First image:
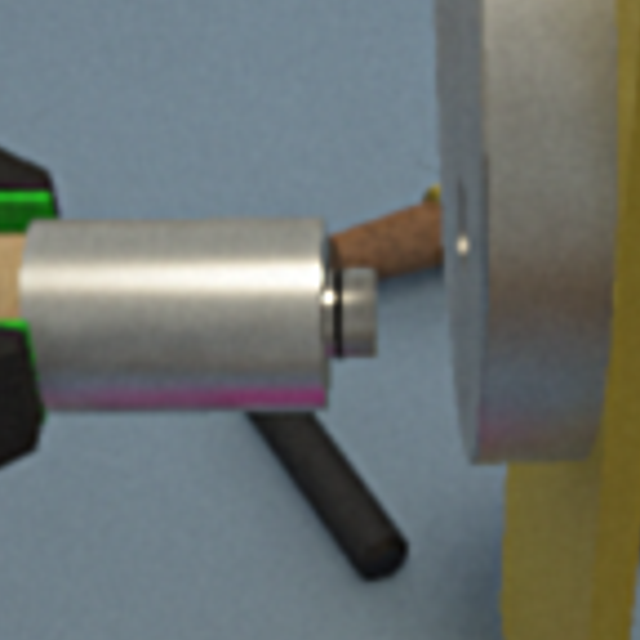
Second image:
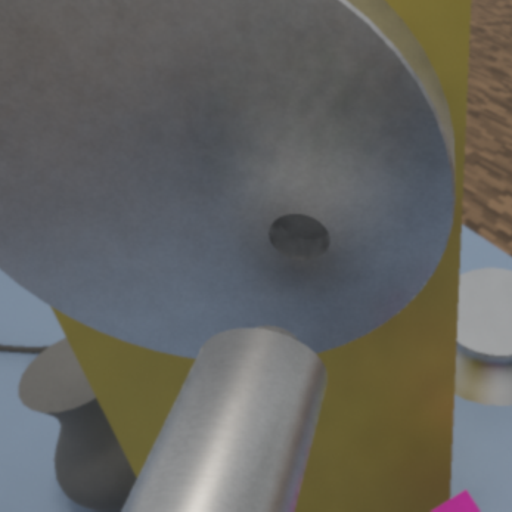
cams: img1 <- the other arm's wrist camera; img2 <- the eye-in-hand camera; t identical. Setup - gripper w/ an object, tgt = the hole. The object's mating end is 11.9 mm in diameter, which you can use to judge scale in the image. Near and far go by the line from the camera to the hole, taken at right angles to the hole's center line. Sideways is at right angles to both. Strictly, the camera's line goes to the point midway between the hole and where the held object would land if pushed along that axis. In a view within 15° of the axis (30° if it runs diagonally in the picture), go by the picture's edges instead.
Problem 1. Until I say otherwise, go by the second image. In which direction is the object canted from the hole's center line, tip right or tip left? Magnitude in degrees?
Right, 2 degrees
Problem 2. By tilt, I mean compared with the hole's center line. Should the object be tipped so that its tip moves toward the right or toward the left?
Its tip should move toward the left.
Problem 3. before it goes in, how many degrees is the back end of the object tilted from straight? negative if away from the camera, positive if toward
-2°
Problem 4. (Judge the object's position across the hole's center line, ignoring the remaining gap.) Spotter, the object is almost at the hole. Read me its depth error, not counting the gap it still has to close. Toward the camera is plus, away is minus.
-20 mm
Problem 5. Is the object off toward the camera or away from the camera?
away from the camera
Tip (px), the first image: (375, 314)
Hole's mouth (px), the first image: (462, 226)
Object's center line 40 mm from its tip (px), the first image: (74, 317)
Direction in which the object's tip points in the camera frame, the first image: [1.00, -0.01, 0.07]
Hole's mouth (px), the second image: (299, 237)
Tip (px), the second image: (273, 343)
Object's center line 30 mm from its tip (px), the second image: (219, 490)
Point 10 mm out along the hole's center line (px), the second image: (288, 271)
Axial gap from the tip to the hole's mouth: 11 mm
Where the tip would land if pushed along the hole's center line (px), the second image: (286, 304)
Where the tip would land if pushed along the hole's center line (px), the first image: (458, 311)
